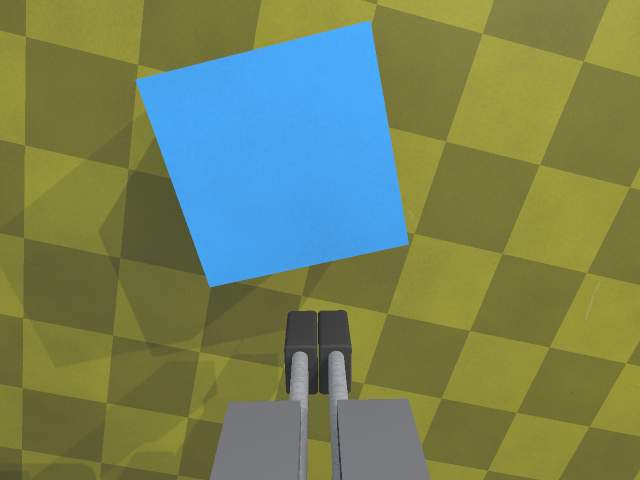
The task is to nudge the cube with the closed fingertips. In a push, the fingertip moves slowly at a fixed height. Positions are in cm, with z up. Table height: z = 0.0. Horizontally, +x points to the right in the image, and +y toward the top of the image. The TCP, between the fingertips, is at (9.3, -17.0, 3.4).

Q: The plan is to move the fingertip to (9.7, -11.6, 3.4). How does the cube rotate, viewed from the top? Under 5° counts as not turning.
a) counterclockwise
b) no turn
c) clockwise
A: a
